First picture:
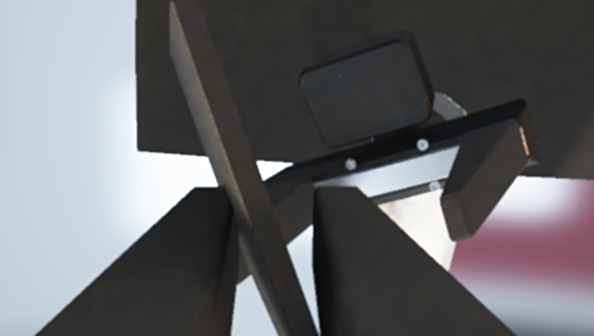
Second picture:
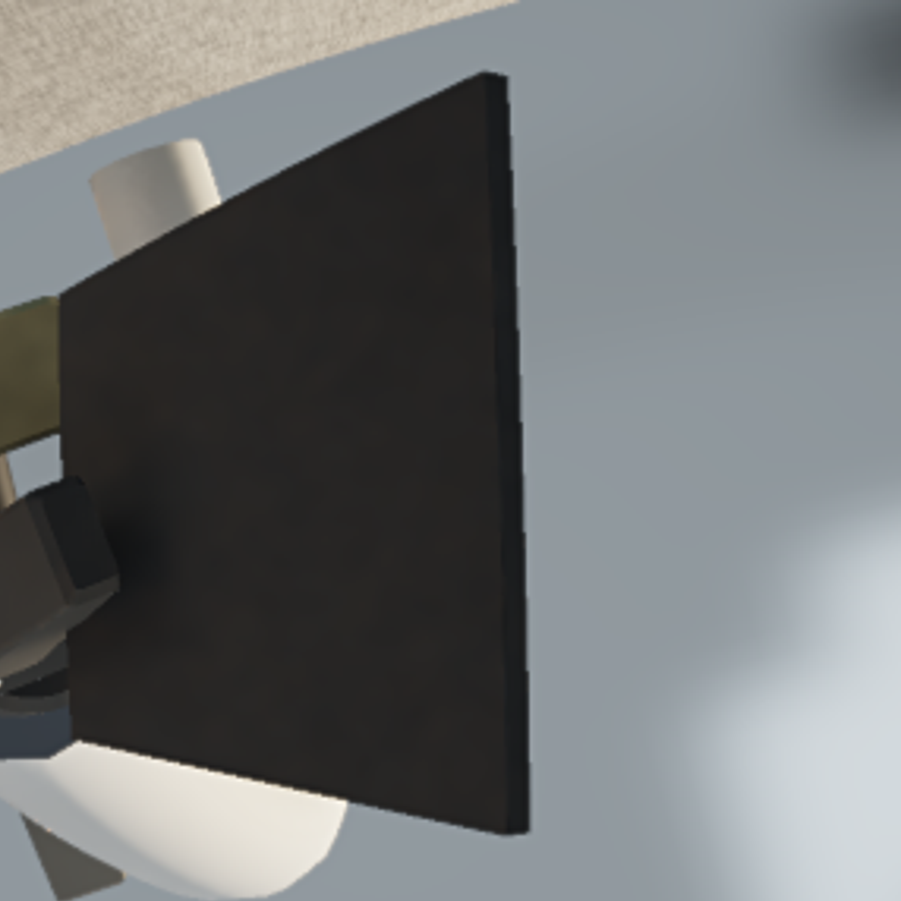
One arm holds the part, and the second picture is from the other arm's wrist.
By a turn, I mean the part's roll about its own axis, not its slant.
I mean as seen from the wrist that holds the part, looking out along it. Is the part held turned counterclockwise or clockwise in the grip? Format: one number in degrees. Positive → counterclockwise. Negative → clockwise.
19
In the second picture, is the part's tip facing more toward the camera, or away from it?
Toward
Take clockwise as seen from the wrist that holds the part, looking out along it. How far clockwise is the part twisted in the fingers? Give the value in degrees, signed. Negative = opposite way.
-19
